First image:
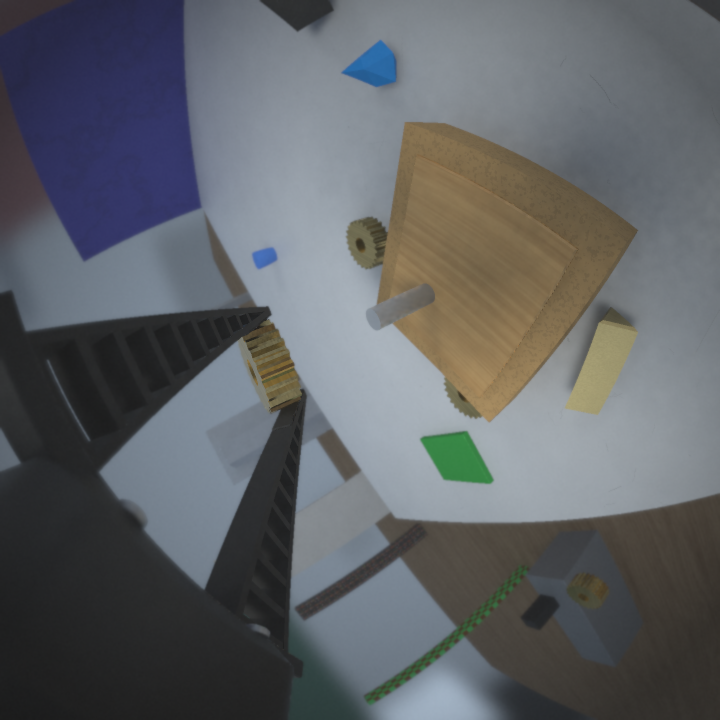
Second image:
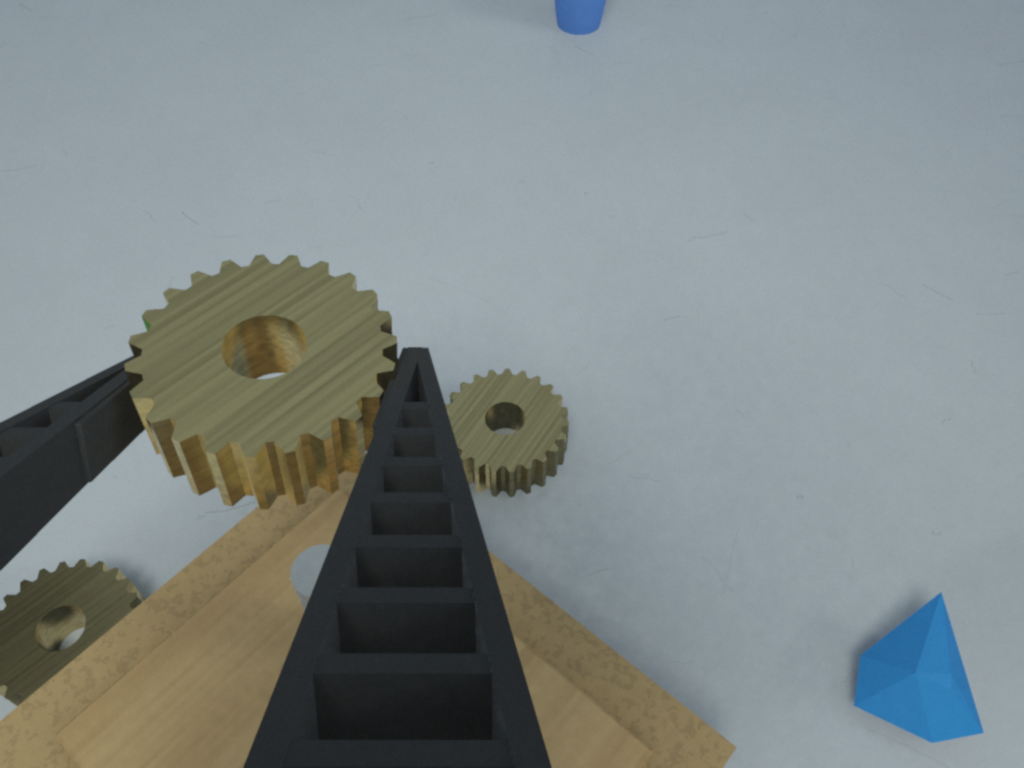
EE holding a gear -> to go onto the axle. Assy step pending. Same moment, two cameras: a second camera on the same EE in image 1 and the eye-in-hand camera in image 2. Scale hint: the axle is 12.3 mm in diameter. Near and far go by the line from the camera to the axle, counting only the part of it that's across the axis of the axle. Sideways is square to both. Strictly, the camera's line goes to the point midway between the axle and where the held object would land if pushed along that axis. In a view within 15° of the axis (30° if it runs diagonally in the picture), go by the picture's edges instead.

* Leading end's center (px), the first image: [281, 360]
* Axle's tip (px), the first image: [373, 319]
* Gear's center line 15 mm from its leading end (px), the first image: [252, 372]
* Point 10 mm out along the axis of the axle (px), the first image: [357, 327]
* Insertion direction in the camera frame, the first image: [0.80, -0.44, 0.40]
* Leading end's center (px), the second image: [276, 403]
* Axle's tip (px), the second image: [319, 570]
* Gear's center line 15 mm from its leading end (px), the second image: [264, 347]
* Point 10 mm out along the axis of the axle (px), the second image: [311, 548]
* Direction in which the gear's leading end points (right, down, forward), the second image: [-0.09, 0.61, 0.79]
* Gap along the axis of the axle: 50.3 mm
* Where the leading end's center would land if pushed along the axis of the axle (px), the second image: [325, 541]
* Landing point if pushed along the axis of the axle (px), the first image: [365, 318]
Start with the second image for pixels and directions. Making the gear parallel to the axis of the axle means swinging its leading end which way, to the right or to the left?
Right
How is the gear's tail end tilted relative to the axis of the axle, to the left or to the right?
Right
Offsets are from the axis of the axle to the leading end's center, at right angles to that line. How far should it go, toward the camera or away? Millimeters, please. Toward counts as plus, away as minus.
+6.1 mm
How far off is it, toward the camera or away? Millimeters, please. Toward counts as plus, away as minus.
-6.1 mm
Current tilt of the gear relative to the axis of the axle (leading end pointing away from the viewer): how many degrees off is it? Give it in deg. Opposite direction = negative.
2
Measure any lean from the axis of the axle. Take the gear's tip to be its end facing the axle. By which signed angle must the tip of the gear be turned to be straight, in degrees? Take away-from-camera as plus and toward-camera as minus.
-2°
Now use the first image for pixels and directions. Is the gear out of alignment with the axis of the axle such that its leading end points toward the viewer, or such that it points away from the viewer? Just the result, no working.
Away
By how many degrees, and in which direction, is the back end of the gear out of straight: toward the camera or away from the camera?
2°, toward the camera
